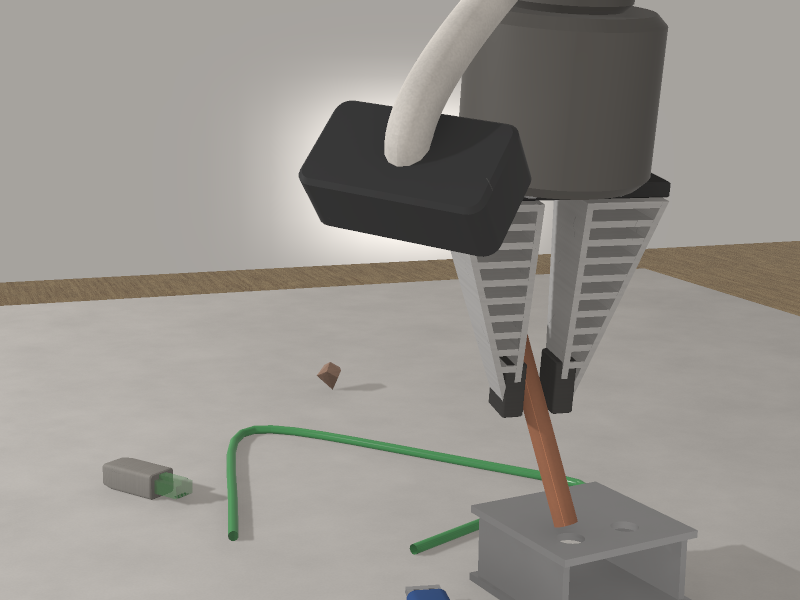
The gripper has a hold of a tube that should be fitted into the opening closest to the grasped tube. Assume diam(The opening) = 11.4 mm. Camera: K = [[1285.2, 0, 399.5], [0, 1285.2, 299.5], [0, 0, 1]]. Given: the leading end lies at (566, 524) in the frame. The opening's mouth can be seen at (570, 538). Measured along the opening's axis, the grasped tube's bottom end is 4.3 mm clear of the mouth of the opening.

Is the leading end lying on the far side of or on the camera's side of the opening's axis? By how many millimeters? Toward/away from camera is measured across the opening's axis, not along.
far side, 4 mm

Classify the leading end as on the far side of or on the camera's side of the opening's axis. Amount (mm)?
far side, 4 mm

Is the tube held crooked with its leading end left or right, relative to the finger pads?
right

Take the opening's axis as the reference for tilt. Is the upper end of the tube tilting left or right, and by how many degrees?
Left, 17 degrees

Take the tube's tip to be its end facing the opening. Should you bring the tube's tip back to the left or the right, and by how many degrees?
The left, 17°

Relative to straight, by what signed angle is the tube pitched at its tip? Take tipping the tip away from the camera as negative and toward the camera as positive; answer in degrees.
+11°

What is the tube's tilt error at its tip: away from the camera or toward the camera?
The tip is off by 11° toward the camera.

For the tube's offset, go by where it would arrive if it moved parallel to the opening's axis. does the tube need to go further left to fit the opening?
no

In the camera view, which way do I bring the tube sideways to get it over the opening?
To the right
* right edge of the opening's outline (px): (585, 539)
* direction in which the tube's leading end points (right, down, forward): [0.26, 0.97, -0.04]
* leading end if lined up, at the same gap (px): (571, 527)
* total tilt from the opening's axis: 20 degrees
